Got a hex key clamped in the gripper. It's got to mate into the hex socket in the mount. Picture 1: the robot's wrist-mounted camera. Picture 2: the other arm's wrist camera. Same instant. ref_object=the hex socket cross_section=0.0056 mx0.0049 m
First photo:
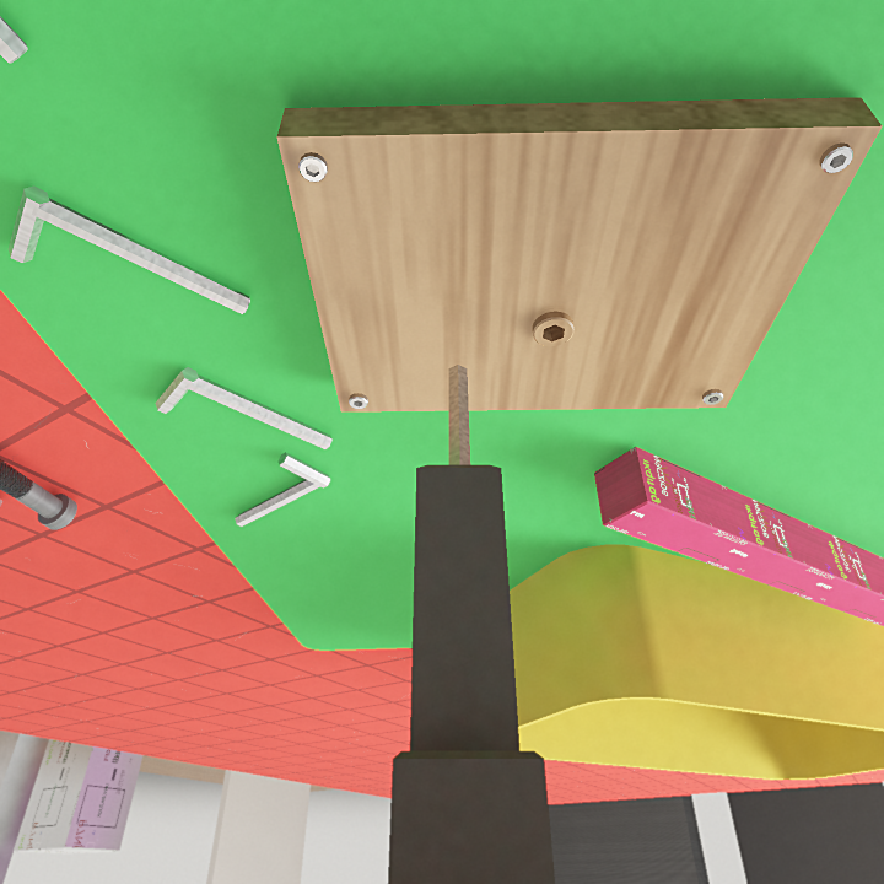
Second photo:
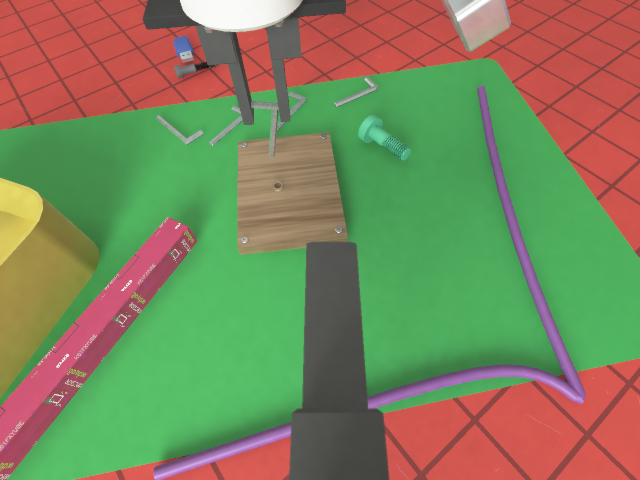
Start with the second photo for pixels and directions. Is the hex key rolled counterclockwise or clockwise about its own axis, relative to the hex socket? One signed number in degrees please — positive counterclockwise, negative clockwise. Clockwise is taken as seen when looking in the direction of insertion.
-1
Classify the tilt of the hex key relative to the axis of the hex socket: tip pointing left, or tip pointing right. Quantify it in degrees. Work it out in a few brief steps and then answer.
Tip at (271,155)
30 mm back along its center line: (274,125)
If it were straight, that would be at (265,126)
The difference has a component of 8.4 px right
At about 1.4 px/mm, that's 8.4 / 1.4 = 6.0 mm
Its back end leans asin(6.0 / 30) = 12° that way, so its tip points left
=> left, 12°
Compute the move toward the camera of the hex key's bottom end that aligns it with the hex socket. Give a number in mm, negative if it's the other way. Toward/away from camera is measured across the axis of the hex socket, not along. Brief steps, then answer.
The second photo: tip at (271,155), hex socket at (277,185)
The first photo: tip at (457,372), hex socket at (553,333)
Let g be the gap along the axis, d the offset away from the second photo's camera, and s the offset to the right in the second photo
s ≈ 0.1 mm
In the second photo it looks 23.5 mm out along the axis: 0.64 g + 0.77 d = 23.5
In the first photo it looks -22.4 mm across the axis (right is positive): -0.99 d + 0.12 s = -22.4
Solving: g = 9.5 mm, d = 22.6 mm
=> 22.6
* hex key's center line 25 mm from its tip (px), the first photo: (459,448)
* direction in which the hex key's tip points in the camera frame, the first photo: [0.01, -0.69, 0.73]
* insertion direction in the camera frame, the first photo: [0.00, -0.82, 0.58]
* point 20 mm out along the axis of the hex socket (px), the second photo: (274,167)
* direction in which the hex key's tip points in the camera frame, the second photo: [-0.17, 0.53, 0.83]
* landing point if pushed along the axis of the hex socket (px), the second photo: (273,164)
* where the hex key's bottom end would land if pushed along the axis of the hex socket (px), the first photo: (457,341)
